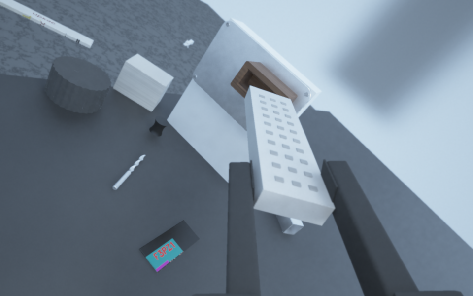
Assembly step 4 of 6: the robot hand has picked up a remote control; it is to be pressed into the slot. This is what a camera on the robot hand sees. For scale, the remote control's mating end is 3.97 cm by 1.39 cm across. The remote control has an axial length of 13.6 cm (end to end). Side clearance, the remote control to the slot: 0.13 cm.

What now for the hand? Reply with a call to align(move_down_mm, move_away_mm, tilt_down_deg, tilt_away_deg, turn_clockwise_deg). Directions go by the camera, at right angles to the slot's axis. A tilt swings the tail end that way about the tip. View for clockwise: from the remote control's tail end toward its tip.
align(-8.9, 11.5, -24, 22, 15)
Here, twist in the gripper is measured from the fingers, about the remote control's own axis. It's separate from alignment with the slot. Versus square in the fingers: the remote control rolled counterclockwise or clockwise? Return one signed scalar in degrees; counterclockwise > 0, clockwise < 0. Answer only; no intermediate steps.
-20
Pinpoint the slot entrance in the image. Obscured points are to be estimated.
(258, 91)
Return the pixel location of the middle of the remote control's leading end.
(267, 99)
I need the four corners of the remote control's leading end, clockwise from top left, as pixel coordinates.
(249, 85), (290, 99), (284, 112), (244, 99)
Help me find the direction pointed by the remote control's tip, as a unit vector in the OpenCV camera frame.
[-0.01, -0.55, 0.83]
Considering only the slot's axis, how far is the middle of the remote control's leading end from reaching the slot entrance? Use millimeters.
Can't tell exactly at this size: roughly 5 to 33 mm. A closer look would help.
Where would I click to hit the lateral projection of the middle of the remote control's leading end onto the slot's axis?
(254, 91)
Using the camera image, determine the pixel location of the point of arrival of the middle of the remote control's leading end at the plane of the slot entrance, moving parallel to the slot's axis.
(271, 98)
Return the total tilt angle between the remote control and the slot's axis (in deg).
32°
